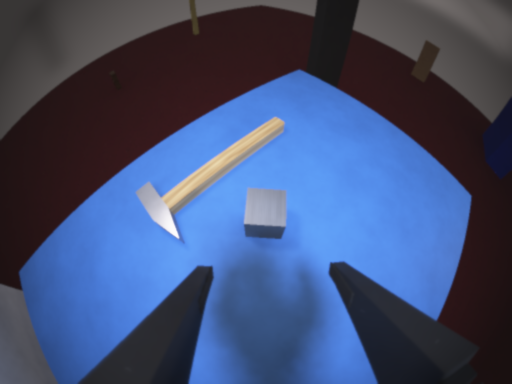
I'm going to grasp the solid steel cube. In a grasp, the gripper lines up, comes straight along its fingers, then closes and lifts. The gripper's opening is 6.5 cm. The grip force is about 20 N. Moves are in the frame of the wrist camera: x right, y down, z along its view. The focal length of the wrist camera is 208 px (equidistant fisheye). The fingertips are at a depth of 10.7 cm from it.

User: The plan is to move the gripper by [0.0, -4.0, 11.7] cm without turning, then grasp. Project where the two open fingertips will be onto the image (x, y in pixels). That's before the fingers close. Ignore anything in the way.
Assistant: [234, 195] and [294, 195]

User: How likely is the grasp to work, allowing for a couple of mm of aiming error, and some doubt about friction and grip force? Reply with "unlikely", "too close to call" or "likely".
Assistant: too close to call

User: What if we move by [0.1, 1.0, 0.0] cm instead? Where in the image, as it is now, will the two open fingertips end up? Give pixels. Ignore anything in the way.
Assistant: [215, 286] and [328, 282]

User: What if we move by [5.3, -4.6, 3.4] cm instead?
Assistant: [299, 189] and [378, 188]
